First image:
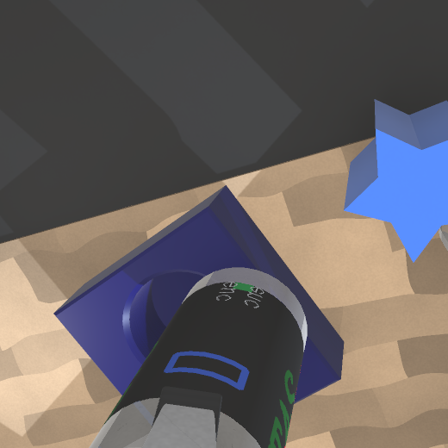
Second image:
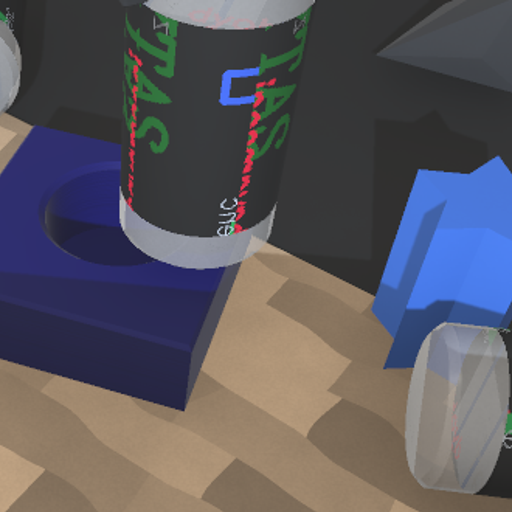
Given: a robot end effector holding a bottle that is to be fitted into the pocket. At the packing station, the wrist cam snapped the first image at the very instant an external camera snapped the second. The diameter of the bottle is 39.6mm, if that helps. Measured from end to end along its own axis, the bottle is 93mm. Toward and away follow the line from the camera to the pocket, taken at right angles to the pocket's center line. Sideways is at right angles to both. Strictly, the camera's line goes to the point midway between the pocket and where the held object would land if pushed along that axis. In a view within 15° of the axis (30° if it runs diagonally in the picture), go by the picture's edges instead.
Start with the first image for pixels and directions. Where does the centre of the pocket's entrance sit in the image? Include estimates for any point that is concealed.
(185, 330)

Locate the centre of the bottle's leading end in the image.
(244, 323)

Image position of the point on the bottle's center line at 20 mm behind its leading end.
(230, 358)

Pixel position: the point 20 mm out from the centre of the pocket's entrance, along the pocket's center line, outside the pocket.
(166, 364)

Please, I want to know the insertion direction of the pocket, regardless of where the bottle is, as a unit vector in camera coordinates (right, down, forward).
[0.17, -0.29, 0.94]

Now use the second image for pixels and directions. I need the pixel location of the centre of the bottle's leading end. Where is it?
(194, 221)

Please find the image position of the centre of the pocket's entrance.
(118, 210)

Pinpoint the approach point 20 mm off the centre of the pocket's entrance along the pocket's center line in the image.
(120, 150)

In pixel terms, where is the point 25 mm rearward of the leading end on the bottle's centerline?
(204, 141)

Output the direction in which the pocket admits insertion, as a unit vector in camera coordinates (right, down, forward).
[-0.02, 0.64, 0.77]

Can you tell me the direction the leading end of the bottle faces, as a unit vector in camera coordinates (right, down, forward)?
[-0.02, 0.64, 0.77]

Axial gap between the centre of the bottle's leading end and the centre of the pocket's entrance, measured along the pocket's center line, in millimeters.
7.6 mm

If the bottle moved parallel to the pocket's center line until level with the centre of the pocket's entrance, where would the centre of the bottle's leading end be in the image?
(192, 243)

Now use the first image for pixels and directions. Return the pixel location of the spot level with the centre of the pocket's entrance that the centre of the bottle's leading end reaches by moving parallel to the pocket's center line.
(249, 311)

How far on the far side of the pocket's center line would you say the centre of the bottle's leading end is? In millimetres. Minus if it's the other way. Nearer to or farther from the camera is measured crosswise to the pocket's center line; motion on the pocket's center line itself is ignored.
-17.3

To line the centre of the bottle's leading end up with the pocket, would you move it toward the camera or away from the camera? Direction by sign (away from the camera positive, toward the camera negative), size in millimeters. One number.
17.3

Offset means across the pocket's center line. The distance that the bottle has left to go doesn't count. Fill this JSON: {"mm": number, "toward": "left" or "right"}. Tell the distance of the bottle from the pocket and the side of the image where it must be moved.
{"mm": 16.1, "toward": "left"}

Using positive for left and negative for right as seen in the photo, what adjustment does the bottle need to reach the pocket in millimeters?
+16.1 mm

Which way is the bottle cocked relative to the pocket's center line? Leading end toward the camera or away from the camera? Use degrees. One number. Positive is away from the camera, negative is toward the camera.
0

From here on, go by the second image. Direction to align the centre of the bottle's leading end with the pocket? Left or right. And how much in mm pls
20.6 mm left

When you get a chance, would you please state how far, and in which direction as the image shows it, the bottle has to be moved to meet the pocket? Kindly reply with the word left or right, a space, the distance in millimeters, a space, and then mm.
left 20.6 mm

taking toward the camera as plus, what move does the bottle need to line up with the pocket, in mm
-11.6 mm

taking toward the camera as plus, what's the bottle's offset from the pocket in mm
+11.6 mm
